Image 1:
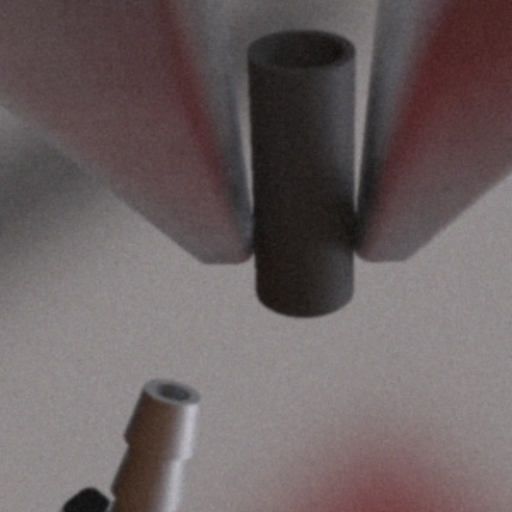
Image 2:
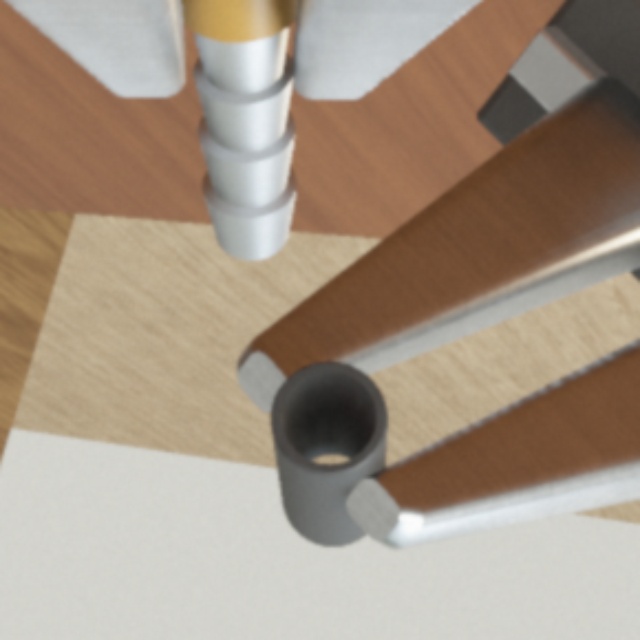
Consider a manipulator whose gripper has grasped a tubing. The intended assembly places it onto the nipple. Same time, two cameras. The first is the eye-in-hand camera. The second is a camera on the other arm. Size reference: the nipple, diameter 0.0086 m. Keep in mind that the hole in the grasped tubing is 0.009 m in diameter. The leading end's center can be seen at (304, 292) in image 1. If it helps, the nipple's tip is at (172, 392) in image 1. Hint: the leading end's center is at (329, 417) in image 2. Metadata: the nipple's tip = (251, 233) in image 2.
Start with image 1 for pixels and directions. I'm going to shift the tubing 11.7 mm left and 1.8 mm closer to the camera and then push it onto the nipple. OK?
Not yet. Swing the tubing's back end 14 degrees right and 15 degrees farther from the camera, pivoting on its leading end. Then make that move, and slide it straight on.
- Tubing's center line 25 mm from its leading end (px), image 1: (302, 92)
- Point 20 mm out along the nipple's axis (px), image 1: (213, 231)
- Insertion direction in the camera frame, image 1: [-0.25, 0.93, 0.28]
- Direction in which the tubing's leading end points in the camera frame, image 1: [0.02, 0.86, 0.52]
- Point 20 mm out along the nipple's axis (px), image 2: (258, 369)
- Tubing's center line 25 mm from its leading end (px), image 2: (332, 484)
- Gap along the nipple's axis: 15.2 mm
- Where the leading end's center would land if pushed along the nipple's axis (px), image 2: (328, 311)
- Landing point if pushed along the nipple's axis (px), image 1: (271, 411)
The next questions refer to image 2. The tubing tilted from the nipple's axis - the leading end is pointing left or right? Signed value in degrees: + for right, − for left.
-1
